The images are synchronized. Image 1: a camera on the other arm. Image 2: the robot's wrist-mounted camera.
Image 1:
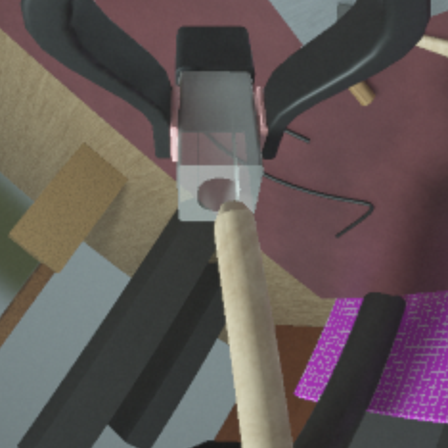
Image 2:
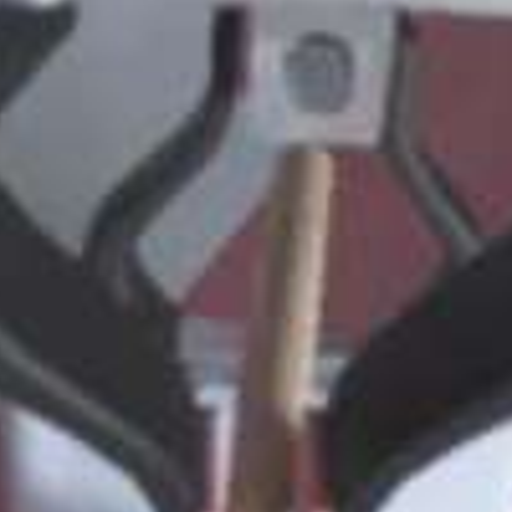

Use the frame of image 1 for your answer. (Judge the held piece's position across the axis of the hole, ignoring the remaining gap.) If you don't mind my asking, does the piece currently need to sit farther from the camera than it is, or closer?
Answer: farther
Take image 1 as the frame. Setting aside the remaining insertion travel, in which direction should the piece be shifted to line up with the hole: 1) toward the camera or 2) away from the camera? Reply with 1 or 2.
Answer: 2
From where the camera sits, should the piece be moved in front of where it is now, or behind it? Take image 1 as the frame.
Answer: behind
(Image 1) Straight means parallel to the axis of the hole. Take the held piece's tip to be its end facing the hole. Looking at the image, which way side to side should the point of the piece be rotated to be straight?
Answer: Right
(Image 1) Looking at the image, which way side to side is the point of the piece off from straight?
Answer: Left
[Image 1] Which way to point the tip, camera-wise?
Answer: Away from the camera.
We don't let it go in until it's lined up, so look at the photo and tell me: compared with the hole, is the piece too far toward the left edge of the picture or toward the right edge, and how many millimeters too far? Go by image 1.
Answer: Toward the right edge, 3 mm
